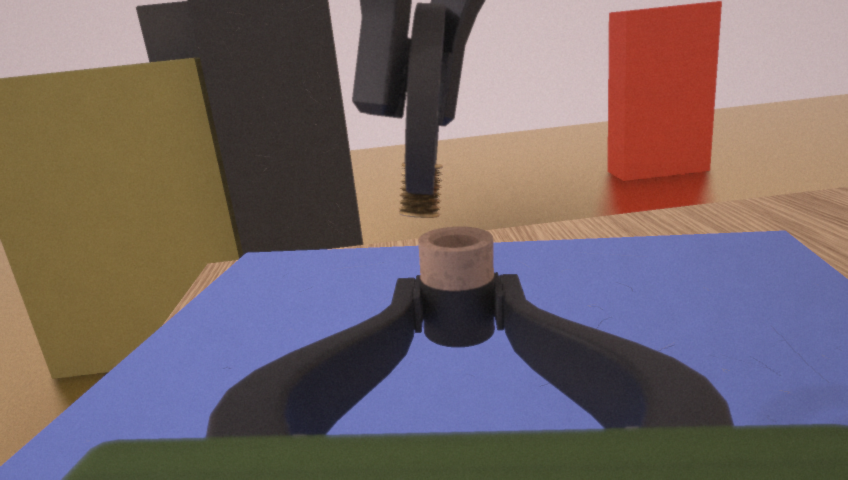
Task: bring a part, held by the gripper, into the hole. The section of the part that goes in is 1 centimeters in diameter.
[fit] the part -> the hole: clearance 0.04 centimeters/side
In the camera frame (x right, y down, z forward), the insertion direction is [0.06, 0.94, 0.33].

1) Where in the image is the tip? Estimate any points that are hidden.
(419, 215)
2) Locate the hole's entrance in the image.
(455, 238)
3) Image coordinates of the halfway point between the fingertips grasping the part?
(405, 120)
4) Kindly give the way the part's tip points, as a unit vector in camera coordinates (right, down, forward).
[-0.06, 0.98, 0.16]
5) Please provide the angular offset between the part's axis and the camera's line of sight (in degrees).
83°
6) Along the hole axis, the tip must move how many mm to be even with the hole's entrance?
5.7 mm
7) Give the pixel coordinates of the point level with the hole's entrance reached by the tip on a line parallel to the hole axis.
(420, 238)
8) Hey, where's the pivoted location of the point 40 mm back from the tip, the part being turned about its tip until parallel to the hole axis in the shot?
(408, 32)
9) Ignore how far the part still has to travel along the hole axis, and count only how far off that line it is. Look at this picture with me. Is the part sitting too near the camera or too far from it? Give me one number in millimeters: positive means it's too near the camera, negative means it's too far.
-1.4 mm
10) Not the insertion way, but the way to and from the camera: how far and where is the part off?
1.4 mm too far from the camera
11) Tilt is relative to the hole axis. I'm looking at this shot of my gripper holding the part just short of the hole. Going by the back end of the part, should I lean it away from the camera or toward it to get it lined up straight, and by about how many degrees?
Toward the camera, 10°
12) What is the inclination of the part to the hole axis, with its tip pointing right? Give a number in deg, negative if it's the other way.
-7
